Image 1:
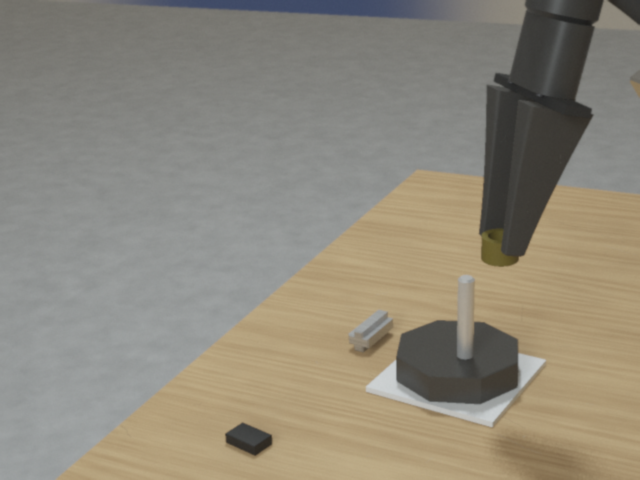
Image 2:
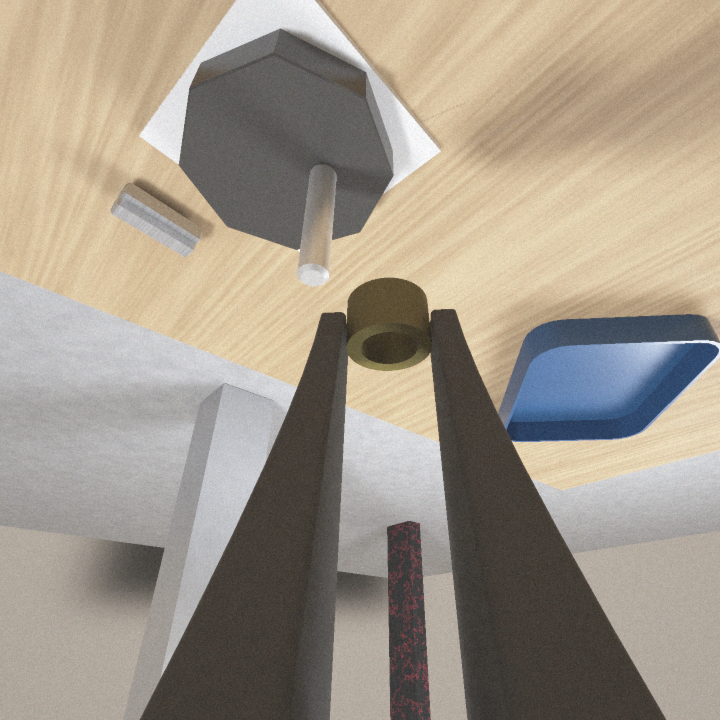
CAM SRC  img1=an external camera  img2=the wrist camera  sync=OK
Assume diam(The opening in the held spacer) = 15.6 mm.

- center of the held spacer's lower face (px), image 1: (499, 259)
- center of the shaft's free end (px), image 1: (466, 277)
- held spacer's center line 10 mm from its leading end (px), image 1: (500, 244)
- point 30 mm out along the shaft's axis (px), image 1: (467, 234)
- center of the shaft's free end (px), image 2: (312, 278)
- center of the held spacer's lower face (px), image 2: (387, 304)
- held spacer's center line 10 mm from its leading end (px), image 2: (388, 331)
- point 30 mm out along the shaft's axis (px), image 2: (305, 351)
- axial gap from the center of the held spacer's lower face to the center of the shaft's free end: 21.2 mm
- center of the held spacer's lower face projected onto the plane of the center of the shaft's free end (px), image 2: (386, 253)
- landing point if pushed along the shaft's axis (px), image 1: (499, 290)
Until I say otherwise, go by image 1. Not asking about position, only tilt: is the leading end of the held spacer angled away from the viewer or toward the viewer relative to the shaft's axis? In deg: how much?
1° away
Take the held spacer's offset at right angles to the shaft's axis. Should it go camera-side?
No.
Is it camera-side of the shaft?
Yes.
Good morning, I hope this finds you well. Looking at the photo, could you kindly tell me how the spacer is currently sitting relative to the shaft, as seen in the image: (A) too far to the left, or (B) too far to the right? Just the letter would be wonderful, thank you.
B
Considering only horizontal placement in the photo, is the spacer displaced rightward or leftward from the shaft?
It's displaced rightward.
